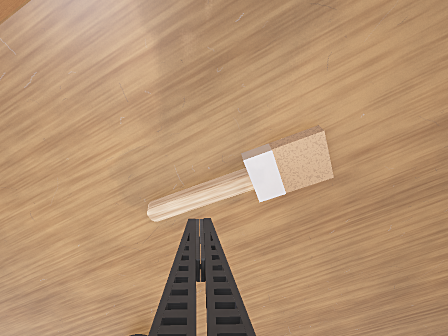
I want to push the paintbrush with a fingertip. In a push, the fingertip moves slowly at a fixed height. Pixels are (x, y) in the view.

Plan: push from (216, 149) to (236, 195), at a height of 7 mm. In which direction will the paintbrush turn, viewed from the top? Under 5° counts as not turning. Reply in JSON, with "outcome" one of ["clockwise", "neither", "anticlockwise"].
{"outcome": "anticlockwise"}
